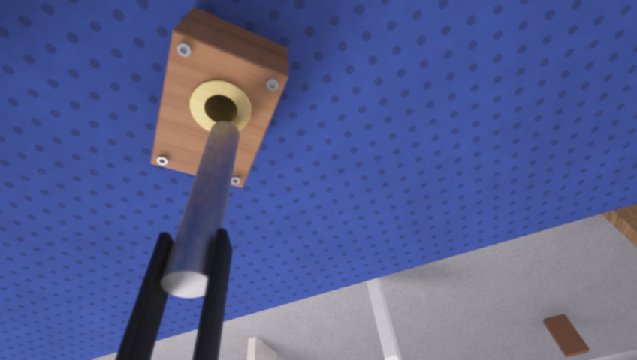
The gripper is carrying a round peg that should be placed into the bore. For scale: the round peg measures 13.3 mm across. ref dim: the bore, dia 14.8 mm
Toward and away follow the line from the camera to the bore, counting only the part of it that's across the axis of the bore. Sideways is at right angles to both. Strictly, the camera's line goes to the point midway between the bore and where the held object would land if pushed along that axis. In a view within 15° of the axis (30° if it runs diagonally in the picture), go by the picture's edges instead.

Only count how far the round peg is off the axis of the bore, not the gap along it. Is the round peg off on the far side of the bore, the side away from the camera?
Yes

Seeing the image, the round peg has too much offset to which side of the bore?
The right
